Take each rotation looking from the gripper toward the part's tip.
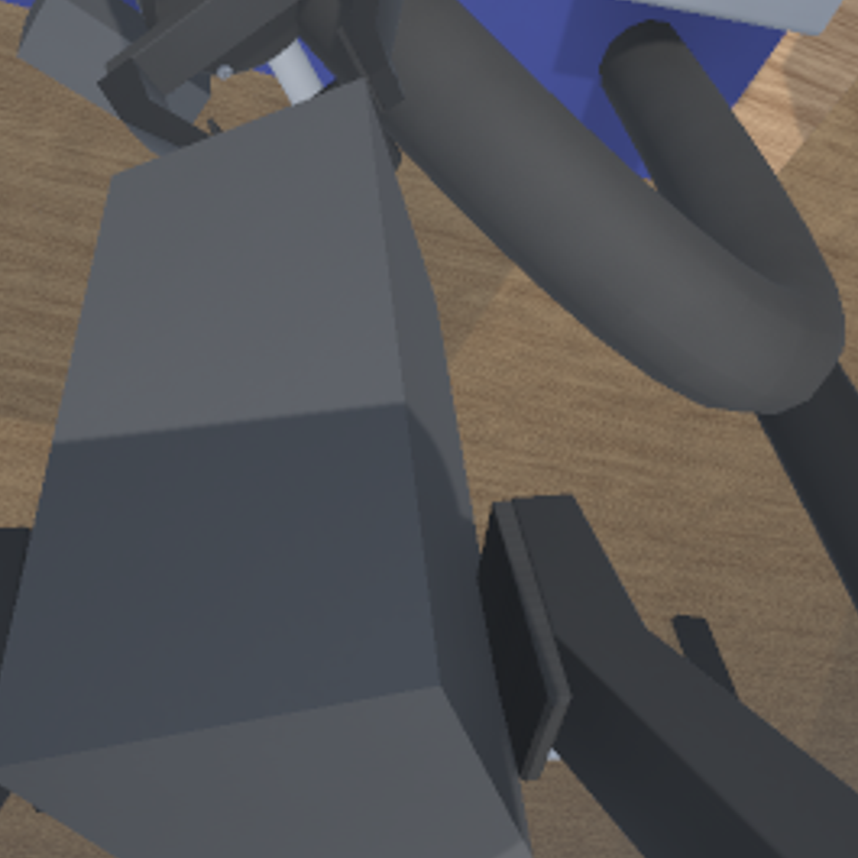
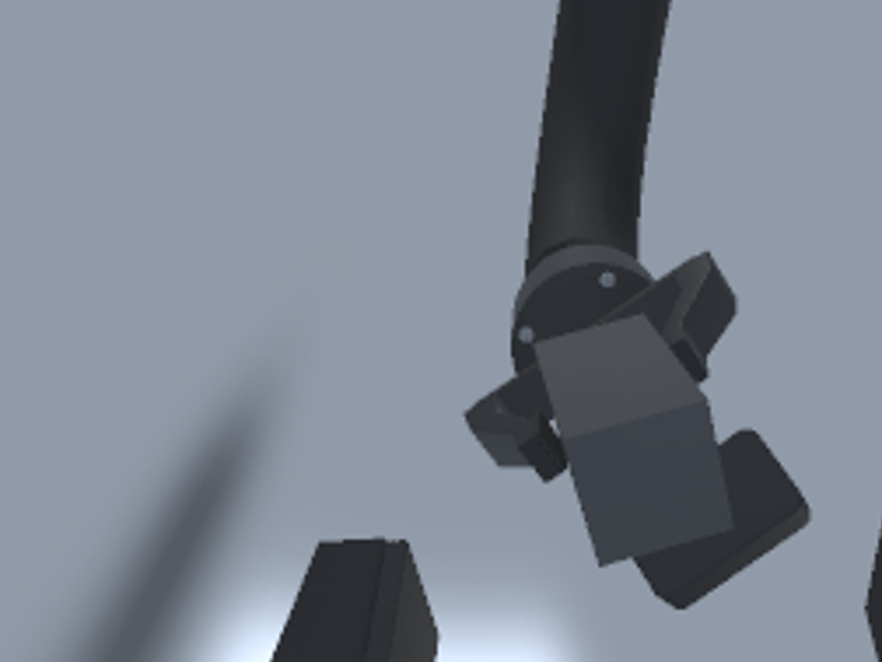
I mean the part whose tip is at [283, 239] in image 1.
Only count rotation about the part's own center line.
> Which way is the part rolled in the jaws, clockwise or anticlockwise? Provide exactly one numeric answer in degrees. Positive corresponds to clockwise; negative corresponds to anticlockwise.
-20.0
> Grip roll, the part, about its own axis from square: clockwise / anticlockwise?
anticlockwise
